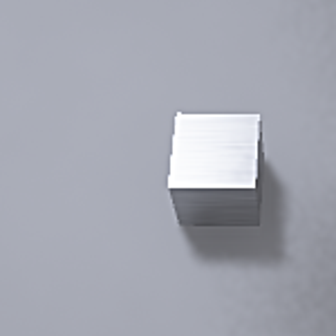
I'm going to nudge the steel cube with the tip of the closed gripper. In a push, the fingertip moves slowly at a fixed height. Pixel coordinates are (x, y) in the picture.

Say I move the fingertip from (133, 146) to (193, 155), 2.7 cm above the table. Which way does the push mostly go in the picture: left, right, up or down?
right

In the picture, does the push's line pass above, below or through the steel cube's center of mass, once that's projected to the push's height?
Through it

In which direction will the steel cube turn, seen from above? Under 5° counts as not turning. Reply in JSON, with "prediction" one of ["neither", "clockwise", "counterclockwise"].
{"prediction": "neither"}
